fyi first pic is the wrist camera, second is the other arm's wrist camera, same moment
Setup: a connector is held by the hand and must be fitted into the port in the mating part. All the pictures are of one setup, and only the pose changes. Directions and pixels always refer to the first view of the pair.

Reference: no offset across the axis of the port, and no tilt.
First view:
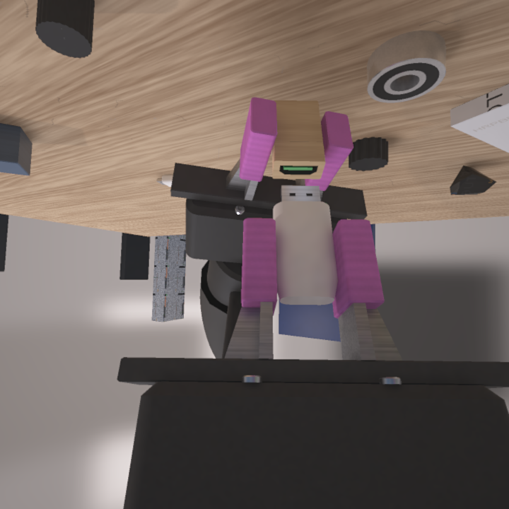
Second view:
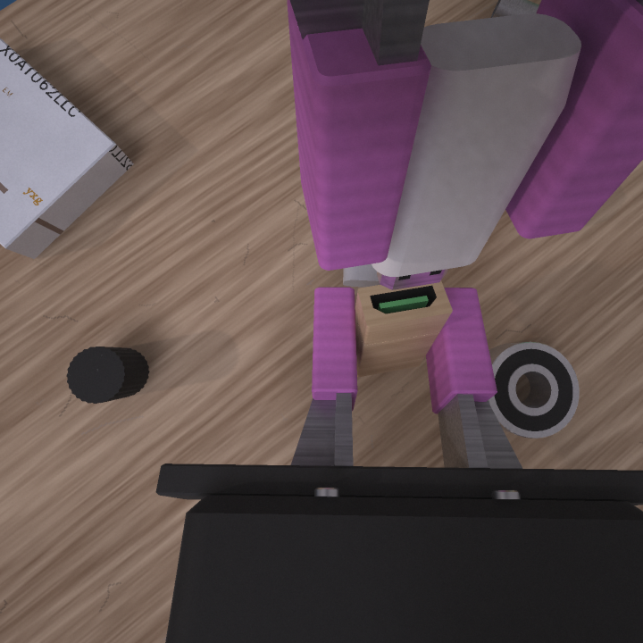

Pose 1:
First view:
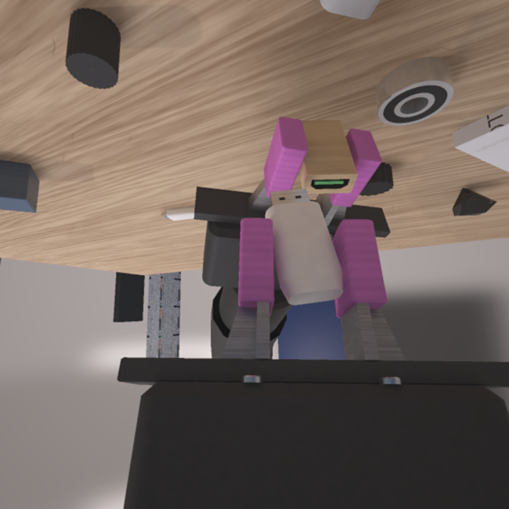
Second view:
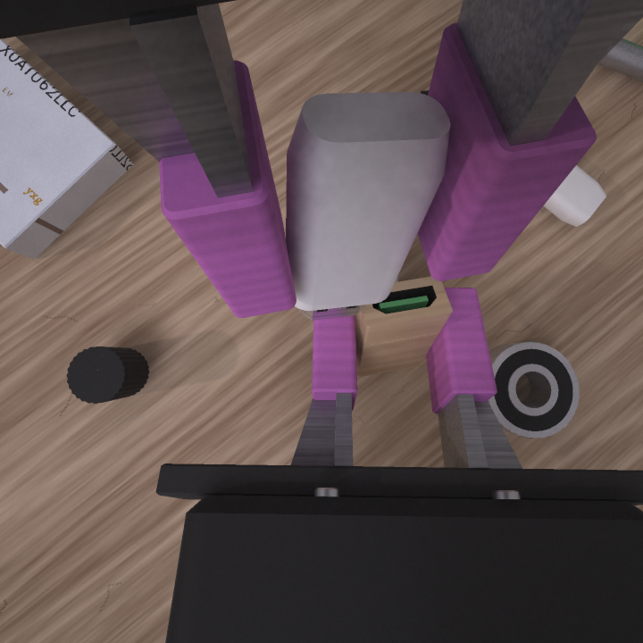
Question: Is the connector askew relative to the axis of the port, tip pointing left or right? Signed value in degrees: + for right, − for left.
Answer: -6
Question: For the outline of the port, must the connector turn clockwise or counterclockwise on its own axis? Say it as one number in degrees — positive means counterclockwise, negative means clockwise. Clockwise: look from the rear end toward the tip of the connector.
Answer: 0
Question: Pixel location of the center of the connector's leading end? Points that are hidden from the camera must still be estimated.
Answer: (287, 193)

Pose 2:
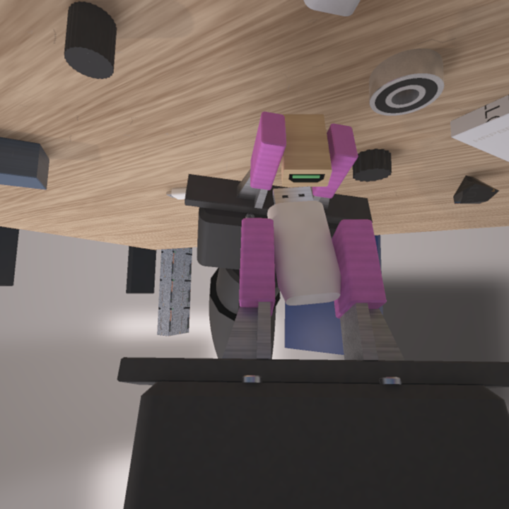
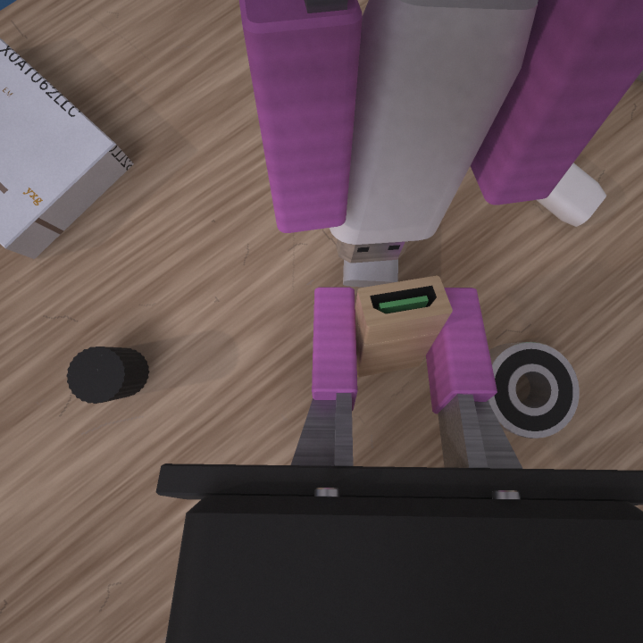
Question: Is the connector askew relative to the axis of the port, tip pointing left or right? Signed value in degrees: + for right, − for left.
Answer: -6
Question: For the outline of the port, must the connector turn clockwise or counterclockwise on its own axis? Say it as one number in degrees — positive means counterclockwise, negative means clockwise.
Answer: +1
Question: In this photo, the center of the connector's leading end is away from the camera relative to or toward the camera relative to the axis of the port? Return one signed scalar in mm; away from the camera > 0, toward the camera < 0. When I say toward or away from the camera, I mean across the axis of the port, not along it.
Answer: -6.9
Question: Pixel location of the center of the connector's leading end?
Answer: (290, 191)
